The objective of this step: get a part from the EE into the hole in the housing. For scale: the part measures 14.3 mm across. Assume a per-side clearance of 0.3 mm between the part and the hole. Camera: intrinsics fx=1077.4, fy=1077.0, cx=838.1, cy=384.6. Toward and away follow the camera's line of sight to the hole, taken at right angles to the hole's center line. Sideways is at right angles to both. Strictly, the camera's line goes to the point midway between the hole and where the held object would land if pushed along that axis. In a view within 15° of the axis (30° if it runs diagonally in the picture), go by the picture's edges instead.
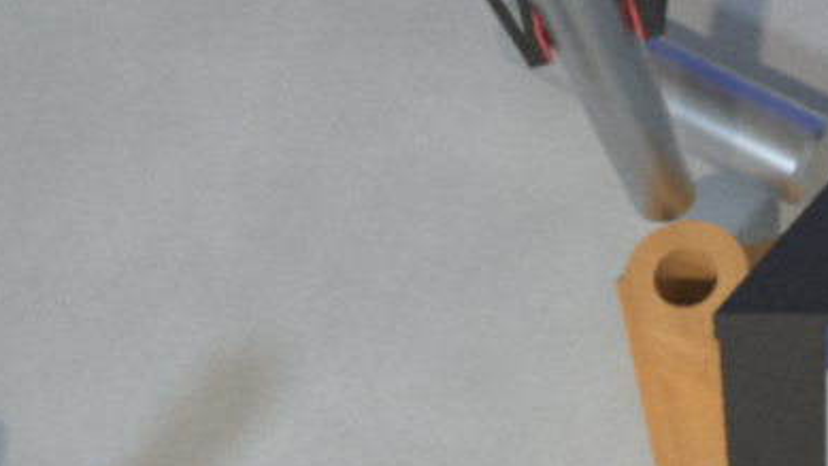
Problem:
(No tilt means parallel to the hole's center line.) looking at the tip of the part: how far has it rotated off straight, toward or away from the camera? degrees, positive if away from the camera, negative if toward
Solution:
+2°
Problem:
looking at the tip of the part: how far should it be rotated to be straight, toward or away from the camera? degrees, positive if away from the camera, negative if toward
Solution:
-2°
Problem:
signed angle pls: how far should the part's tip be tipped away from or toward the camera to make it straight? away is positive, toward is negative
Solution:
-2°
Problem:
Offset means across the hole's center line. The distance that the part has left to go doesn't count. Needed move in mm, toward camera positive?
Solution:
11.7 mm
